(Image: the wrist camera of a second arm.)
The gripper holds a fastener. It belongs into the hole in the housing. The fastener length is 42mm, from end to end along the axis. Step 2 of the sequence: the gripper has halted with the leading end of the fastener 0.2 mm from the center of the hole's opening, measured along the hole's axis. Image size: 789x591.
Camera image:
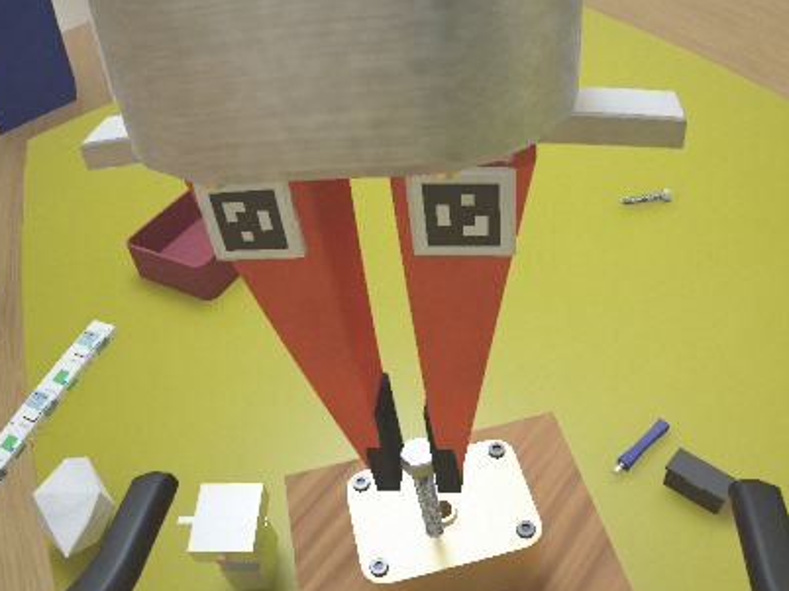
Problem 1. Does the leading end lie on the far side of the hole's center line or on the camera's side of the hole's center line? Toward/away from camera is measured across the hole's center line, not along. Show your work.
Leading end at [434, 530], hole at [440, 509]
Gap along the axis ≈ 0.2 mm
Pushed straight in, it lands at [434, 530]
Its miss has a component of 19.9 px towards the camera
Scale that way ≈ 2.72 px/mm
Offset = 19.9 / 2.72 = 7.3 mm
So: Camera's side

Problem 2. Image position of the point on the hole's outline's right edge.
[452, 507]

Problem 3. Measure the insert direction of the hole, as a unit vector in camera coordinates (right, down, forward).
[-0.02, 0.67, 0.74]

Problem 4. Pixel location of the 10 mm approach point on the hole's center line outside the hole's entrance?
[437, 492]

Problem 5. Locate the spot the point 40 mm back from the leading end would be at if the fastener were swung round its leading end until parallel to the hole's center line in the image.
[418, 455]

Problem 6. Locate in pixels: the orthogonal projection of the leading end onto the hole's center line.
[440, 509]

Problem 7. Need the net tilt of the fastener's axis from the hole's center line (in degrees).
0 deg
